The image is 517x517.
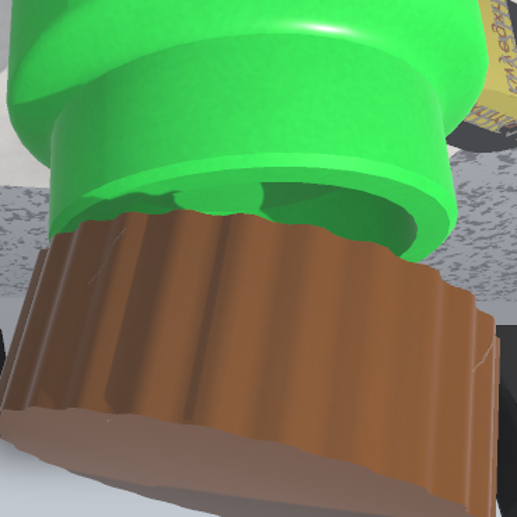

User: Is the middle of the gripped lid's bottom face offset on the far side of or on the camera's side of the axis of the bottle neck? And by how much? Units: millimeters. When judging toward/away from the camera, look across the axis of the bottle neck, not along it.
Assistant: 3 mm to the far side

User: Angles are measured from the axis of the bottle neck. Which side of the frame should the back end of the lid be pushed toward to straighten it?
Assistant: Right

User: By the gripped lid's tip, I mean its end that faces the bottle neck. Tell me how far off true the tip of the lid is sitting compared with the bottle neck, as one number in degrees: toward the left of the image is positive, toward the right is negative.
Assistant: -12°

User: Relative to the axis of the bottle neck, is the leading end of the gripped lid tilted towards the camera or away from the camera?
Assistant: Away

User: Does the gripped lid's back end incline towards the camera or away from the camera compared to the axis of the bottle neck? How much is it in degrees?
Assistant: 7° towards
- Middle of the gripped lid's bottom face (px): [250, 322]
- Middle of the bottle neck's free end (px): [245, 250]
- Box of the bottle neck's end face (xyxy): [56, 167, 449, 302]
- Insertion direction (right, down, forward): [0.00, -0.94, 0.35]
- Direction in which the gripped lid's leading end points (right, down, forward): [0.23, -0.88, 0.41]
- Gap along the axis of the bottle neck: 9 mm
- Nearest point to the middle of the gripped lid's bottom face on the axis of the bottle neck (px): [249, 316]
